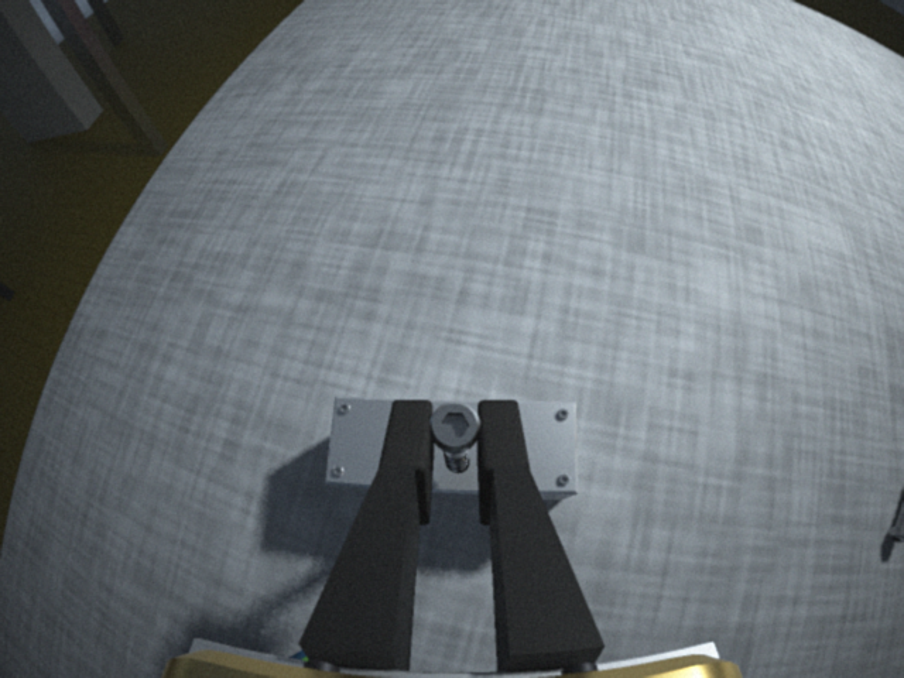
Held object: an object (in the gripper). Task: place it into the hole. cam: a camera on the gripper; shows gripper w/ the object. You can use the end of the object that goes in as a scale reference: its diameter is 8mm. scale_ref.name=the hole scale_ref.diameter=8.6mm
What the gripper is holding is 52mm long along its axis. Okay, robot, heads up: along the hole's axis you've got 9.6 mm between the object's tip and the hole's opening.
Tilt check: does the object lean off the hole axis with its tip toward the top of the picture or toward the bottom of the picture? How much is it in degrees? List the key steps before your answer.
Tip at (456, 462)
50 mm back along its center line: (454, 427)
If it were straight, that would be at (441, 434)
The difference has a component of 6.9 px toward the top of the picture
At about 3.94 px/mm, that's 6.9 / 3.94 = 1.8 mm
Its tail end leans asin(1.8 / 50) = 2° that way, so its tip points toward the bottom of the picture
Answer: down, 2°
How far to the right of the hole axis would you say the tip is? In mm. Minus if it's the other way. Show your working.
Tip at (456, 462), hole at (458, 462)
Gap along the axis ≈ 9.6 mm
Pushed straight in, it lands at (458, 465)
Its miss has a component of 0.1 px left
Scale that way ≈ 2.67 px/mm
Offset = 0.1 / 2.67 = 0.0 mm
Answer: 0.0
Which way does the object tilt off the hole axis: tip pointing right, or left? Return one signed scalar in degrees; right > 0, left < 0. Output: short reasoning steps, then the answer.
Tip at (456, 462)
50 mm back along its center line: (454, 427)
If it were straight, that would be at (441, 434)
The difference has a component of 12.8 px right
At about 4.04 px/mm, that's 12.8 / 4.04 = 3.2 mm
Its tail end leans asin(3.2 / 50) = 4° that way, so its tip points left
Answer: -4
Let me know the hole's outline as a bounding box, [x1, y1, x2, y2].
[446, 451, 469, 473]
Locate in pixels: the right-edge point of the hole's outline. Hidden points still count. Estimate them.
(469, 462)
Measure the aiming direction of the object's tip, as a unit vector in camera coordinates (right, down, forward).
[0.00, 0.43, 0.90]
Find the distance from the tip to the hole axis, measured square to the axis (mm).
1.3 mm
